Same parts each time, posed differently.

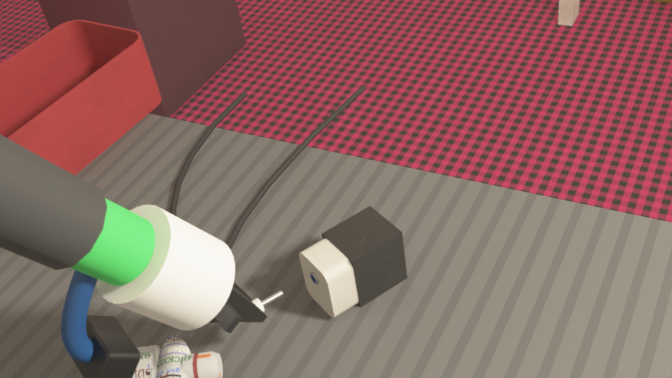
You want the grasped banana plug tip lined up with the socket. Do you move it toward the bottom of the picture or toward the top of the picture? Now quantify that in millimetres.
Down, 3.0 mm
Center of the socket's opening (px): x=313, y=278

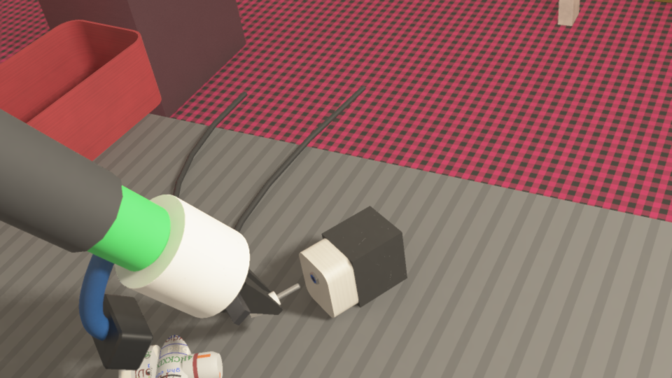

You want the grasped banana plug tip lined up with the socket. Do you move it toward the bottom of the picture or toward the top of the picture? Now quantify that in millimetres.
Down, 1.2 mm
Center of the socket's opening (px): x=313, y=278

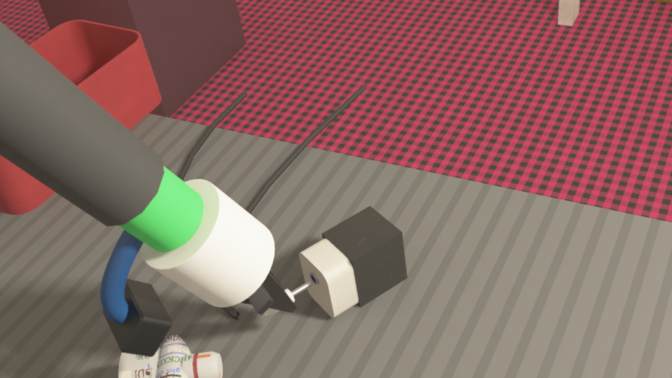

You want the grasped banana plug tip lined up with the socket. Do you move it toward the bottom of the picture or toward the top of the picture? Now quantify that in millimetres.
Up, 1.6 mm
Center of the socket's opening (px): x=313, y=278

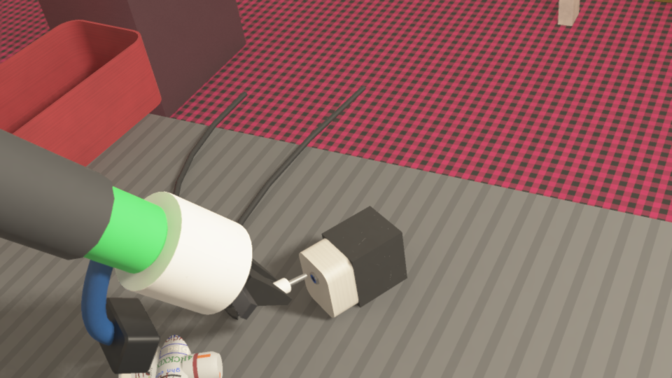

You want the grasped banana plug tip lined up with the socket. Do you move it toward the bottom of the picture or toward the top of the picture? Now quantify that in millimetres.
Down, 4.7 mm
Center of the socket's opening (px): x=313, y=278

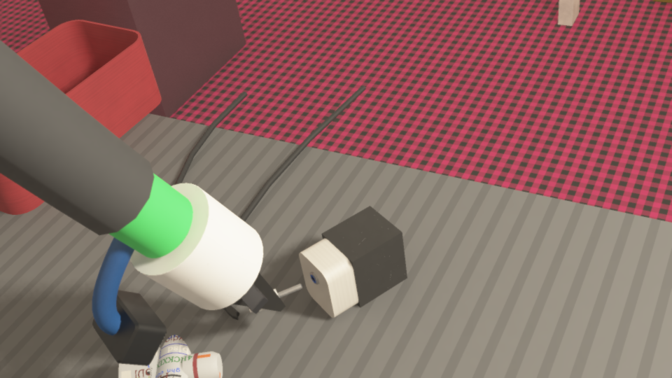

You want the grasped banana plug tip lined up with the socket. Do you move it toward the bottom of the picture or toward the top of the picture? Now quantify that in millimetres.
0.0 mm
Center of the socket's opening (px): x=313, y=278

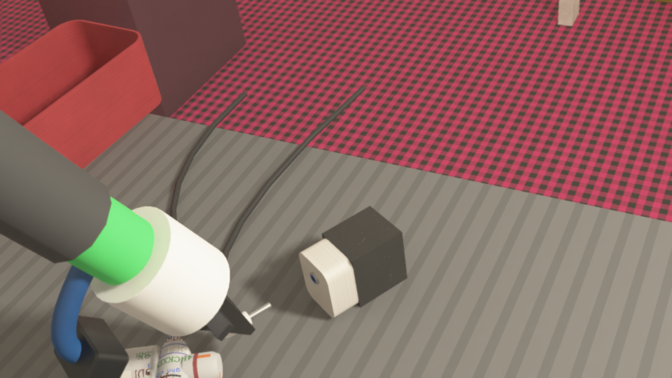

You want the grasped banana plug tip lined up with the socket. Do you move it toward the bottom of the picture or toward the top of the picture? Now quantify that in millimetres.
0.0 mm
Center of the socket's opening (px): x=313, y=278
